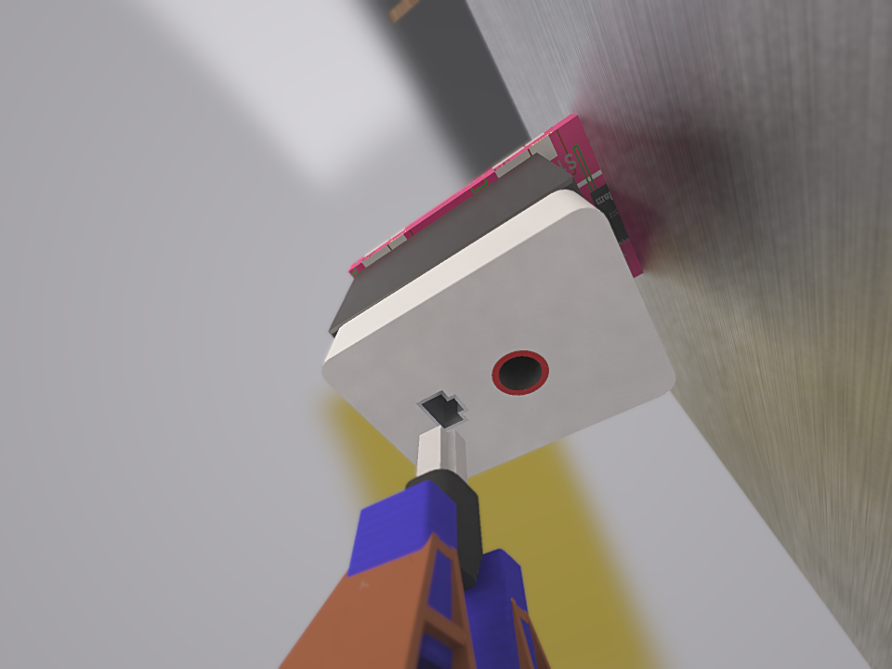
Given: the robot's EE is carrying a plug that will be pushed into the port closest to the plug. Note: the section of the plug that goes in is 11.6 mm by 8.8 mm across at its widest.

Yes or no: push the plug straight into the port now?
Yes. It's lined up and straight, so slide it straight in.

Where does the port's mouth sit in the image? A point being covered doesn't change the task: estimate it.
x=442, y=411

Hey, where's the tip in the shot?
x=442, y=442

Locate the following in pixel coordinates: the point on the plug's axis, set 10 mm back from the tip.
x=442, y=474

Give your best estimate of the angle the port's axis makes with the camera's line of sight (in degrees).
44

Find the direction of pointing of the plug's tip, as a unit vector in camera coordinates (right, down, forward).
[0.00, -0.53, 0.85]

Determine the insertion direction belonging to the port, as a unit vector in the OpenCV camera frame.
[0.00, -0.53, 0.85]

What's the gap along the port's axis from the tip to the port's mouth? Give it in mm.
12 mm

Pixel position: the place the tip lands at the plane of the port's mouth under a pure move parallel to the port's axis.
x=442, y=411

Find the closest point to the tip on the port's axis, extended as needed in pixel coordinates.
x=442, y=442

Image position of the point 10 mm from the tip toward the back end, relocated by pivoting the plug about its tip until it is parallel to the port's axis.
x=442, y=474
